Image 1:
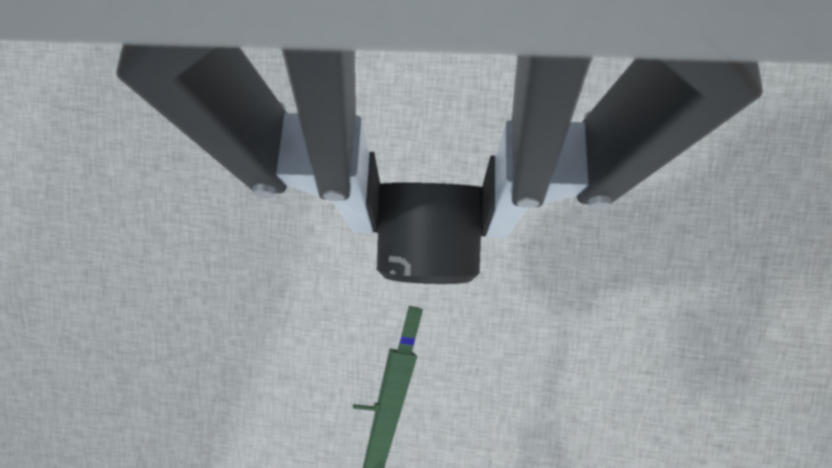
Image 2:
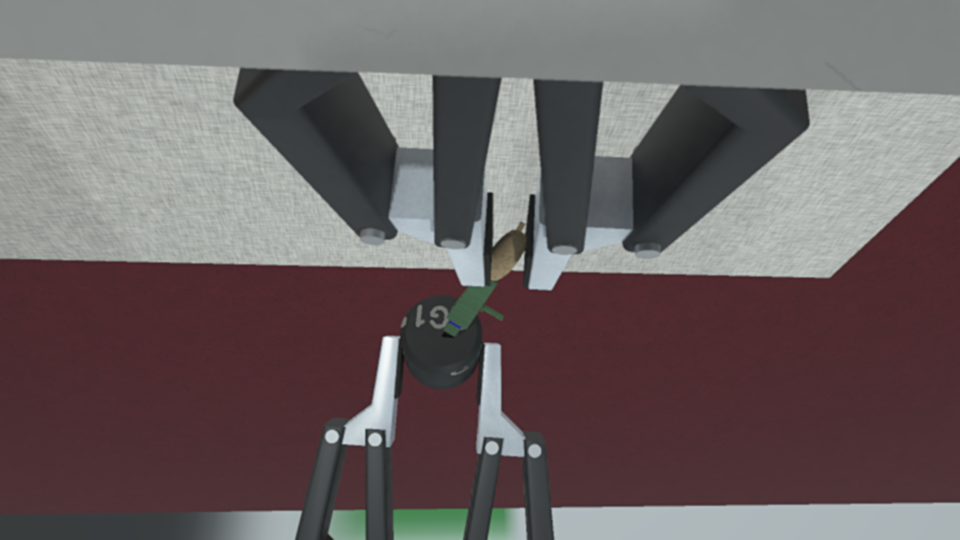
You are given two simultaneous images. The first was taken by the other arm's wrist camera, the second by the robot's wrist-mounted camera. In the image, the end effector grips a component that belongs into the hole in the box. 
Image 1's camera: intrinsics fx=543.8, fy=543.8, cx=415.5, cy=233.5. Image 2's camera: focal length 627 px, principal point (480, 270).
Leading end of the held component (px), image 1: (415, 307)
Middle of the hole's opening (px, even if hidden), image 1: (418, 278)
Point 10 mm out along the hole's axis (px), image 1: (417, 315)
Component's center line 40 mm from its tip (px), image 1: (378, 446)
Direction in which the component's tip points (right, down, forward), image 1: [0.25, -0.97, -0.06]
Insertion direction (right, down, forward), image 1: [0.04, -1.00, -0.03]
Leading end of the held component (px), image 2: (450, 331)
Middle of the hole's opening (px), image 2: (448, 334)
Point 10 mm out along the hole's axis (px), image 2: (448, 325)
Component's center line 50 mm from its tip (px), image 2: (492, 273)
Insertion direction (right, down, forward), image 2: [-0.04, 0.39, 0.92]
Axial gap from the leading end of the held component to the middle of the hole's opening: 8 mm
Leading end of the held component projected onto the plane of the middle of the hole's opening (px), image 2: (450, 337)
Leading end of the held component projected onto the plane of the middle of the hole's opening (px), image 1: (416, 279)
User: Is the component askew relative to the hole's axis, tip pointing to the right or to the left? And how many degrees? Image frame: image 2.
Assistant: Left, 13°
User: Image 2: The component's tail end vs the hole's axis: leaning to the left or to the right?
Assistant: Right
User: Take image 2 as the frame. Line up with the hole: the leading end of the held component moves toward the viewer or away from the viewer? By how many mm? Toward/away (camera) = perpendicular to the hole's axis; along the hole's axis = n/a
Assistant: Away, 1 mm
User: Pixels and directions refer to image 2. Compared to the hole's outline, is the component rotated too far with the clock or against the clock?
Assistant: with
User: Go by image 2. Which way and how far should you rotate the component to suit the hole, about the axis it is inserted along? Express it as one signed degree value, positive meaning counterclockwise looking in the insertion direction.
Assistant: +23°
